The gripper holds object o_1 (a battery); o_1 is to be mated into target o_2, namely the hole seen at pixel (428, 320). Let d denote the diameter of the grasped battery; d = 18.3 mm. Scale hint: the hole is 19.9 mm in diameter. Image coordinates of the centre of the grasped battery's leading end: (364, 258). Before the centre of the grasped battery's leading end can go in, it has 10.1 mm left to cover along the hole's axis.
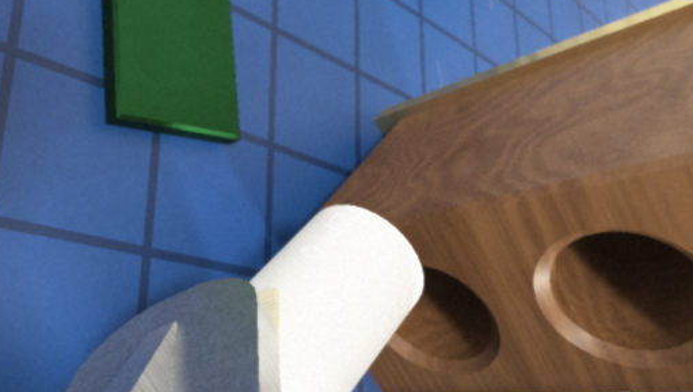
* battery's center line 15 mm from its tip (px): (306, 327)
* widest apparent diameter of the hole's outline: 127 px
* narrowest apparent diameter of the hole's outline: 80 px
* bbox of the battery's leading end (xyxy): [310, 203, 424, 310]
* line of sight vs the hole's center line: 49.0°
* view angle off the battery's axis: 49.5°
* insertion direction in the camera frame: [0.52, -0.54, 0.66]
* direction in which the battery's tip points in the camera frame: [0.57, -0.52, 0.64]
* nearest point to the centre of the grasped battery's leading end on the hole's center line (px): (403, 364)
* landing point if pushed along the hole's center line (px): (394, 219)
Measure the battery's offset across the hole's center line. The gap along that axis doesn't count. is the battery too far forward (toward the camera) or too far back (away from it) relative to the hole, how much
too far forward, 15.0 mm
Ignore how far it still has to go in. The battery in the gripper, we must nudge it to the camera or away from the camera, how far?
Away from the camera, 15.0 mm.
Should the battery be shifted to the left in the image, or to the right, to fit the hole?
It should be shifted to the right.
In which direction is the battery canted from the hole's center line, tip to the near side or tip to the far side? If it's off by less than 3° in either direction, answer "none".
none
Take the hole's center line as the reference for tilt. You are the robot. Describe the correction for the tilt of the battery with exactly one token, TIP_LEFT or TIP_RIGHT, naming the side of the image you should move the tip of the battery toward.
TIP_LEFT
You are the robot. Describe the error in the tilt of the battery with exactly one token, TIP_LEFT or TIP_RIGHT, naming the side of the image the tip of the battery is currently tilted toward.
TIP_RIGHT
